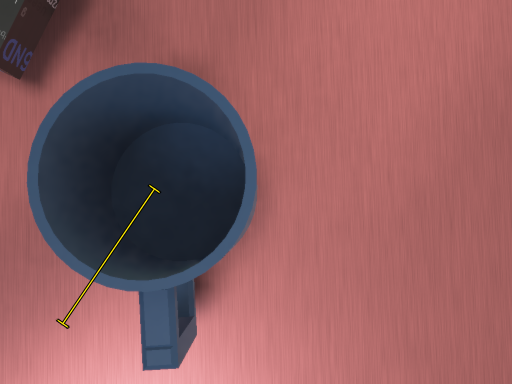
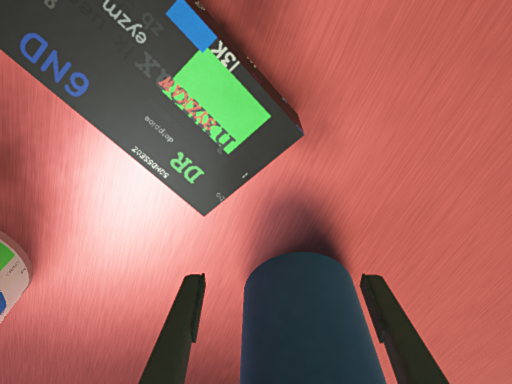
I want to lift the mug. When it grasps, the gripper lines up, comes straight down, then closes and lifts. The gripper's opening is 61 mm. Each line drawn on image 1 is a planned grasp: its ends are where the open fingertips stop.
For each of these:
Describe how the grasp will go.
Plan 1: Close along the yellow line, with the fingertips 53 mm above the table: It's held firmly, and lifts cleanly.
